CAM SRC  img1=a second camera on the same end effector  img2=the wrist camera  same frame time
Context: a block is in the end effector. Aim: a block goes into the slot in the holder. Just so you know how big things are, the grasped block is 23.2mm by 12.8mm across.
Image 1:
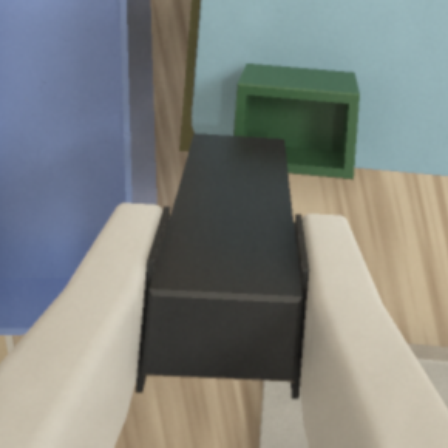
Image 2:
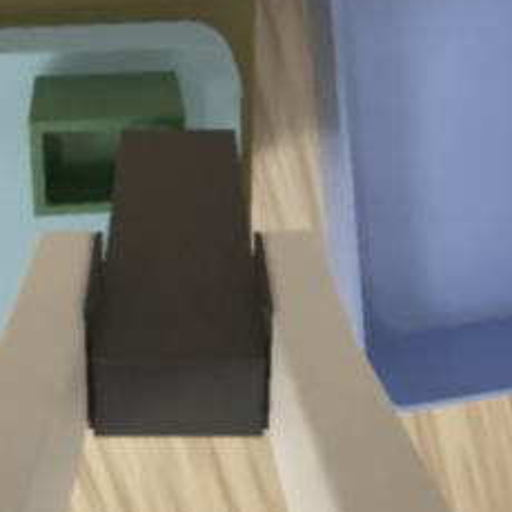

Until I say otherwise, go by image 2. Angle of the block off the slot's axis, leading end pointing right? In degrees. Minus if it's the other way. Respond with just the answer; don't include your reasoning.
5
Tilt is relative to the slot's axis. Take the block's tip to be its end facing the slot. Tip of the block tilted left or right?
Right
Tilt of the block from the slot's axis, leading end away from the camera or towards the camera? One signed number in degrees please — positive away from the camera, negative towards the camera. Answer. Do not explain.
1
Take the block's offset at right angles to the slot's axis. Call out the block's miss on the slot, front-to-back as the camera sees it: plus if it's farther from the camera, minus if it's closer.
-4.8 mm
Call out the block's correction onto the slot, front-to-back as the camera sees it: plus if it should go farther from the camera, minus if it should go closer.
+4.8 mm
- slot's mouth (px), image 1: x=295, y=131
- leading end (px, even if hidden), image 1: x=237, y=160
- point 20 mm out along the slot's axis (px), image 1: x=292, y=160
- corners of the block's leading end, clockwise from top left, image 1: x=196, y=134, x=281, y=140, x=278, y=185, x=192, y=180
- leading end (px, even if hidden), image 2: x=178, y=155
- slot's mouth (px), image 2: x=109, y=166
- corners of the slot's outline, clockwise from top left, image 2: x=41, y=132, x=173, y=126, x=174, y=199, x=45, y=206
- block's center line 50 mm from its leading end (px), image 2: x=178, y=314
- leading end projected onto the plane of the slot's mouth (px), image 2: x=175, y=138
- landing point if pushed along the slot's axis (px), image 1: x=240, y=149
